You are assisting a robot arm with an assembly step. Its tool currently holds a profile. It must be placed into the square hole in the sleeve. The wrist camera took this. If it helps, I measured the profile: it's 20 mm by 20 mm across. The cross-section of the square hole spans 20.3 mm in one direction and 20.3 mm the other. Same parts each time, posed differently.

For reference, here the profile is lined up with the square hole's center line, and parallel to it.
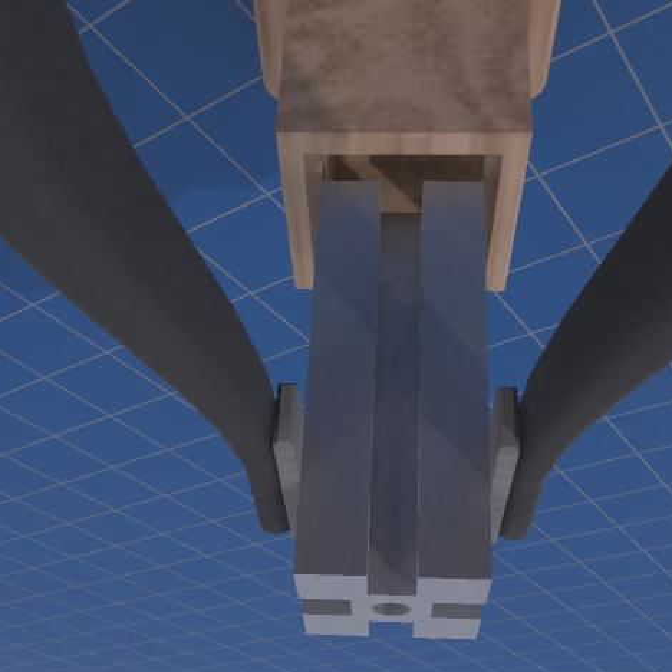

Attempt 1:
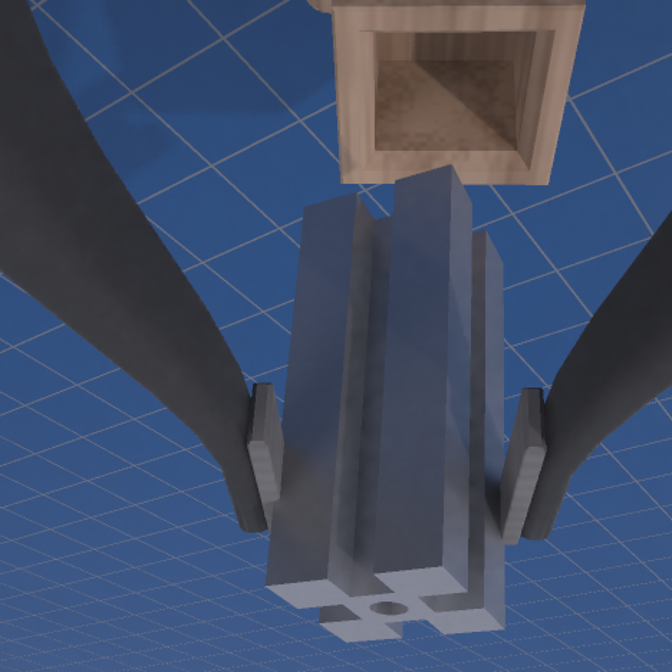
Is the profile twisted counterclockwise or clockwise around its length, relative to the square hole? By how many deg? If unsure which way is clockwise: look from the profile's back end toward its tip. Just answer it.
Counterclockwise, 23.8°
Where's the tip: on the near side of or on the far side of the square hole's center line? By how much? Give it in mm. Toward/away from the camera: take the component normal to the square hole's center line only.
Far side, 5 mm
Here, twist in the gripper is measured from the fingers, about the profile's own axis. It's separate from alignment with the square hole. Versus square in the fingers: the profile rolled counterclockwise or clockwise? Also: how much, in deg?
Counterclockwise, 23.8°
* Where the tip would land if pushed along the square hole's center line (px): (408, 135)
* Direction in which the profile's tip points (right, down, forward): [0.07, -0.90, 0.43]

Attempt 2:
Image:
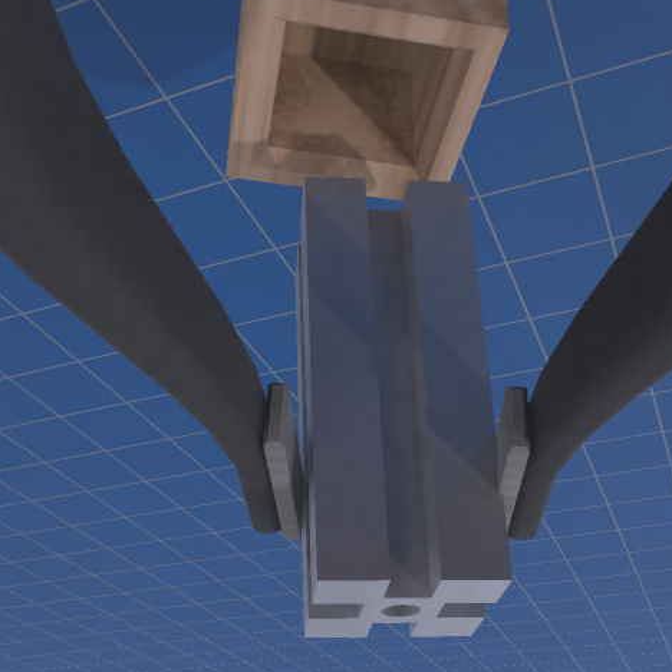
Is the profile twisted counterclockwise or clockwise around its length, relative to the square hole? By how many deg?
Counterclockwise, 4.5°
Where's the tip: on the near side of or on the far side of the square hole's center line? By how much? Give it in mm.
Far side, 10 mm
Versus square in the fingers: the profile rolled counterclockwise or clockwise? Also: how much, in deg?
Clockwise, 7.8°
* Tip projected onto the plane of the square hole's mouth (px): (376, 166)
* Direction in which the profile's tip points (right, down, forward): [-0.04, -0.91, 0.41]

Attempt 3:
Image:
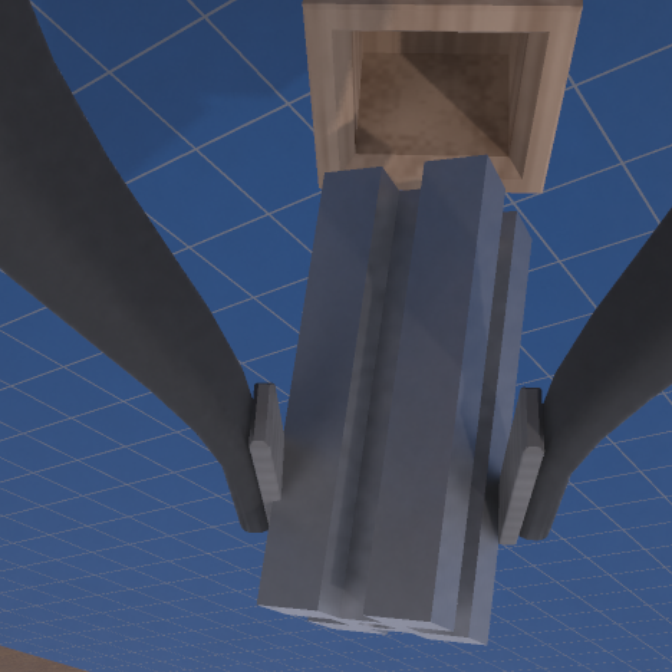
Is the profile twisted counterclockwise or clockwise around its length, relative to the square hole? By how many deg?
Counterclockwise, 21.0°
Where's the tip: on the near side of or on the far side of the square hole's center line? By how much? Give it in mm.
Far side, 4 mm
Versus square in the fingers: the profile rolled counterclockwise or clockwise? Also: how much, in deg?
Counterclockwise, 21.7°
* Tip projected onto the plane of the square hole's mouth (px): (434, 136)
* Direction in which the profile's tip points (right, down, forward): [0.14, -0.97, 0.20]

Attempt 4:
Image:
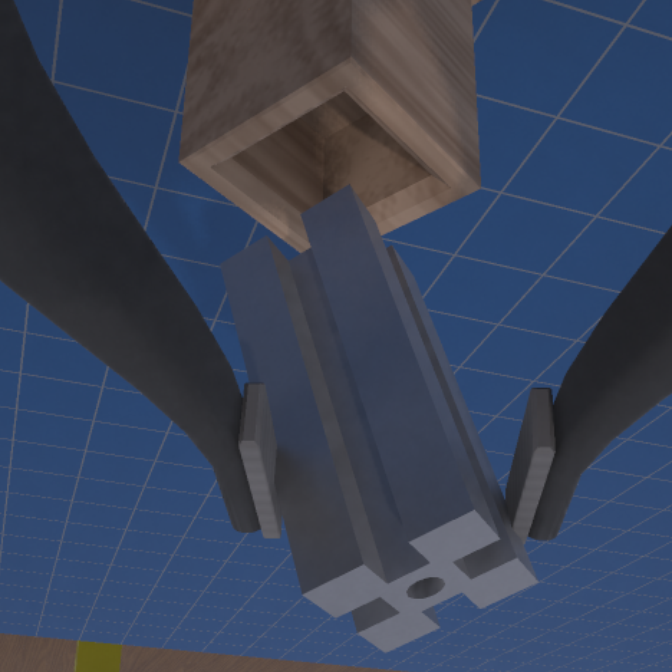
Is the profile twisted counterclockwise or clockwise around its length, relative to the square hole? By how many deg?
Clockwise, 11.2°
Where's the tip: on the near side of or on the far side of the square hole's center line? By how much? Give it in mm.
Far side, 1 mm
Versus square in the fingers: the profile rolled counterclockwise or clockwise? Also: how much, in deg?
Counterclockwise, 26.8°
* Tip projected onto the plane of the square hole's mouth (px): (322, 183)
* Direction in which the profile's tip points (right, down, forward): [-0.23, -0.79, 0.57]

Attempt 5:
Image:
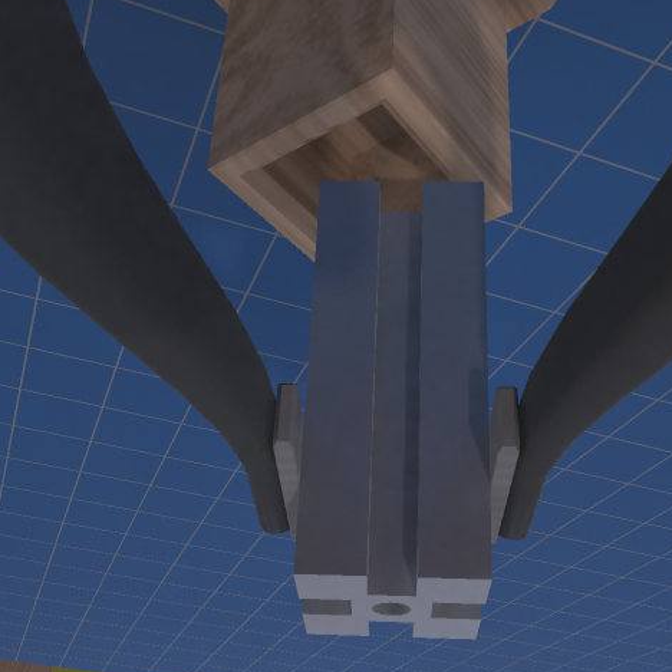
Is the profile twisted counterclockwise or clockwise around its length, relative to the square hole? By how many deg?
Clockwise, 34.4°
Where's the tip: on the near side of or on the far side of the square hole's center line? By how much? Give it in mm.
Near side, 4 mm
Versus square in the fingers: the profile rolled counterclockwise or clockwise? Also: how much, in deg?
0.0°
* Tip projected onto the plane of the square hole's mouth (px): (401, 173)
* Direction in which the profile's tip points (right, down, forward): [0.05, -0.90, 0.42]

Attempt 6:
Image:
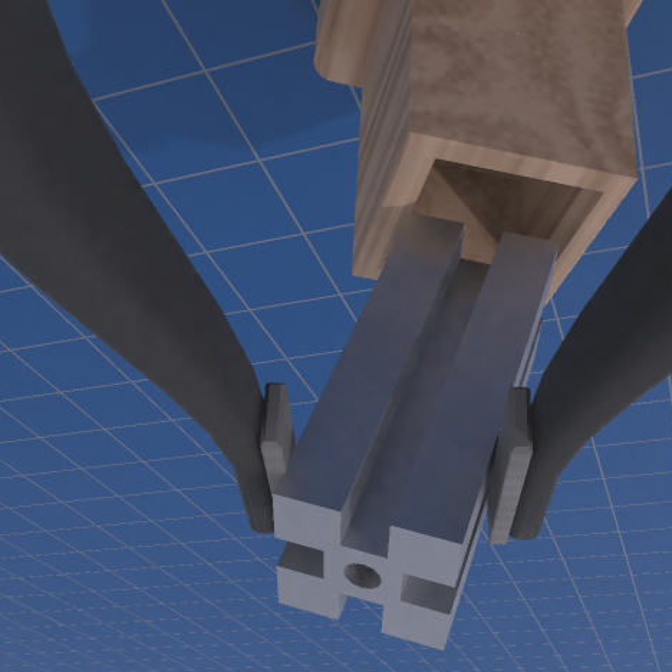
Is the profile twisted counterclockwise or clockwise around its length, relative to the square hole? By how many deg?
Counterclockwise, 15.0°
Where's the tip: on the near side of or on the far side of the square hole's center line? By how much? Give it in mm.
Far side, 3 mm
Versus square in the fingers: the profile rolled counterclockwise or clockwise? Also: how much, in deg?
Clockwise, 2.4°
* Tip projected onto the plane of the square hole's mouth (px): (475, 246)
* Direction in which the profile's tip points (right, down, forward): [0.32, -0.73, 0.61]
